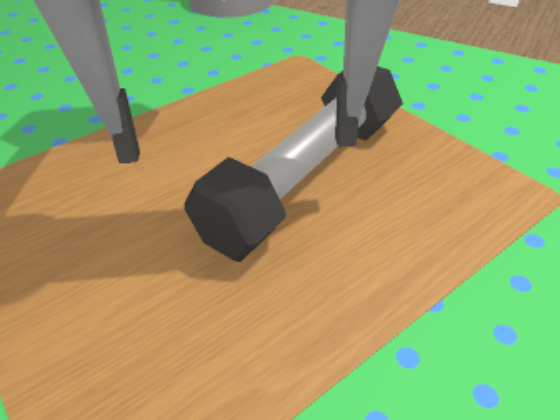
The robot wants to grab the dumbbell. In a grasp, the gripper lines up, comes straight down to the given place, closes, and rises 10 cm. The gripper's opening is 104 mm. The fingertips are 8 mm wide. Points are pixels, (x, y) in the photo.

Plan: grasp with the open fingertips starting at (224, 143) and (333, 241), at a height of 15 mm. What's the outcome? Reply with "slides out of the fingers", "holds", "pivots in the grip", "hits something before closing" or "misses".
pivots in the grip
